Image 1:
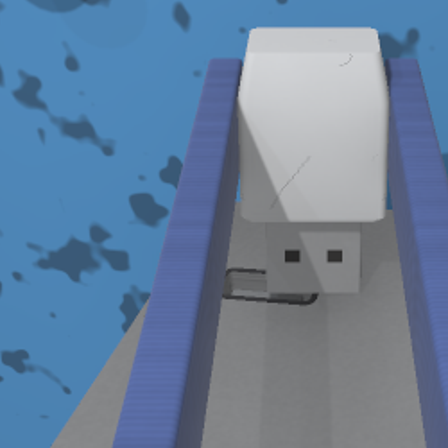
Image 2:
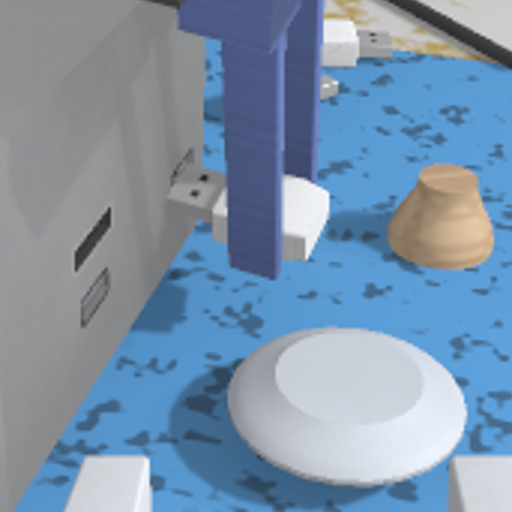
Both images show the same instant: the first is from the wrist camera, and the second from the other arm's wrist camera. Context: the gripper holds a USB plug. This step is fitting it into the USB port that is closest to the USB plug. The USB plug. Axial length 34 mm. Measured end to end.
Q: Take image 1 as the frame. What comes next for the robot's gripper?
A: Swing the USB plug's tail end 6° left, pivoting on its tip. Turn it 15° clockwise, as seen from its tail end. Shift the USB plug 5.9 mm left and 2.1 mm away from the camera. Then push it straight in.
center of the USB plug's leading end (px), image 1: [313, 284]
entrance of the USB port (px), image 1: [268, 286]
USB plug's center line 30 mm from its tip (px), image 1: [313, 70]
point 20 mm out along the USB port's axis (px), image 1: [249, 153]
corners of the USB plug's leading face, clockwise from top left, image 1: [268, 274], [358, 274], [360, 294], [266, 294]
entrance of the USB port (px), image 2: [182, 172]
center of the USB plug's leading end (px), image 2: [176, 186]
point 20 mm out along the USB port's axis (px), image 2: [266, 188]
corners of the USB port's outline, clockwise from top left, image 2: [191, 150], [191, 169], [173, 195], [173, 175]
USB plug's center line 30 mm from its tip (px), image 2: [301, 222]
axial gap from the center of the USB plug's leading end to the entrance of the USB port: 0.8 mm
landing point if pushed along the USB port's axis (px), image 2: [173, 185]
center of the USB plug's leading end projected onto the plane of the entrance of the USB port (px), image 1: [314, 289]
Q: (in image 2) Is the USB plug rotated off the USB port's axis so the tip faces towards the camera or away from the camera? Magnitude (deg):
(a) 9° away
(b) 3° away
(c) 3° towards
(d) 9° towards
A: b
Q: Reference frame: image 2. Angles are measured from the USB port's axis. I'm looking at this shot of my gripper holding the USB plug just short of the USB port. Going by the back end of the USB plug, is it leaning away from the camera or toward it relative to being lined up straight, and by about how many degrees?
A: Toward the camera, 3°
